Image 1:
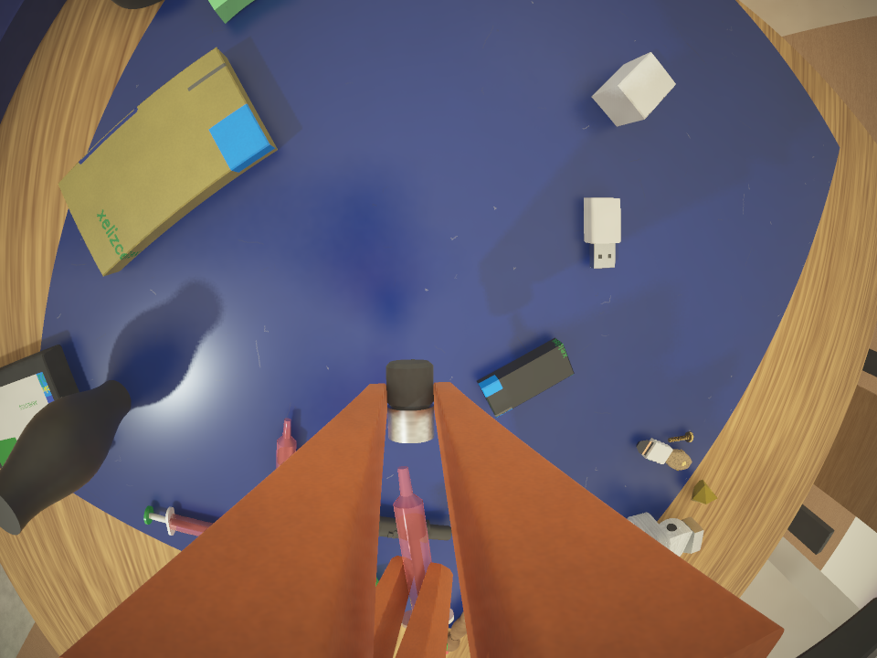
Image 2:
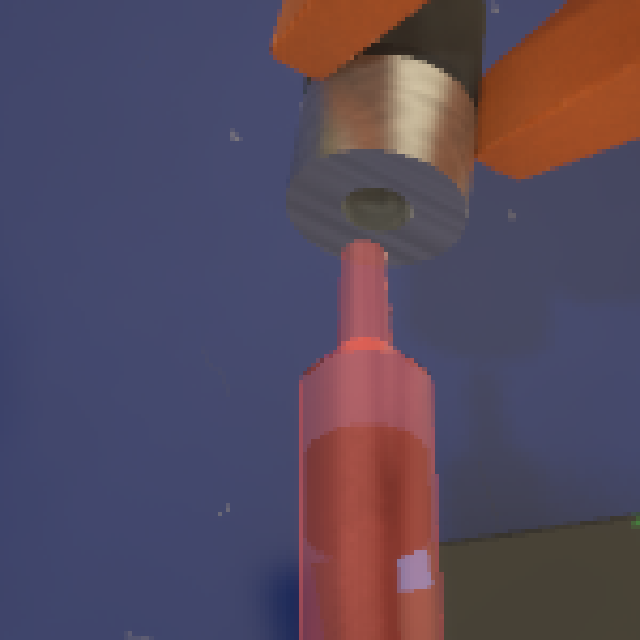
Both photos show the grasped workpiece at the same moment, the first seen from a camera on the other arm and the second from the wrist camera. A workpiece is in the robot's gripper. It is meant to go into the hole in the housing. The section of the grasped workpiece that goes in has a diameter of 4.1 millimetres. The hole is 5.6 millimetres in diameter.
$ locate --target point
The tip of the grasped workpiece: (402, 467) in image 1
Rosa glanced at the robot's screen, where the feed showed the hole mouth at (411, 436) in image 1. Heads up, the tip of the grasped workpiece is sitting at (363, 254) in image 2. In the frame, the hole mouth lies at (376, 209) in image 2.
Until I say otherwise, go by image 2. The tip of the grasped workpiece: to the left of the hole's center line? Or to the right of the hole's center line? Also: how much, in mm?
left, 0.6 mm
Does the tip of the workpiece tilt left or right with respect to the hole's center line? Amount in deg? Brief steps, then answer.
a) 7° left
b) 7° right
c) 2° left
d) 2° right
Tip at (363, 254)
30 mm back along its center line: (370, 611)
If it were straight, that would be at (318, 610)
The difference has a component of 52.0 px right
At about 15.04 px/mm, that's 52.0 / 15.04 = 3.5 mm
Its tail end leans asin(3.5 / 30) = 7° that way, so its tip points left
Answer: a
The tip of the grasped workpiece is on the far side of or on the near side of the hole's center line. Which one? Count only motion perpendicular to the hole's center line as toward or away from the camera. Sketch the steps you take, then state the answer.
Image 2: tip at (363, 254), hole at (376, 209)
Image 1: tip at (402, 467), hole at (411, 436)
Let g be the gap along the axis, d the offset away from image 2's camera, and s the offset to the right in image 2
s ≈ -0.6 mm
In image 2 it looks 3.4 mm out along the axis: 0.78 g + 0.63 d = 3.4
In image 1 it looks 9.8 mm out along the axis: 0.96 g - 0.26 d + 0.14 s = 9.8
Solving: g = 8.8 mm, d = -5.5 mm
Answer: near side
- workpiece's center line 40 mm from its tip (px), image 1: (419, 574)
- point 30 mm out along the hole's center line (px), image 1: (414, 519)
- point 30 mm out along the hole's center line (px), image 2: (335, 535)
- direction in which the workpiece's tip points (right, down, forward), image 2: [-0.06, -0.84, 0.54]
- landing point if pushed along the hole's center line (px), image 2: (375, 165)
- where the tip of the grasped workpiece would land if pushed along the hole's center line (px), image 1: (401, 440)
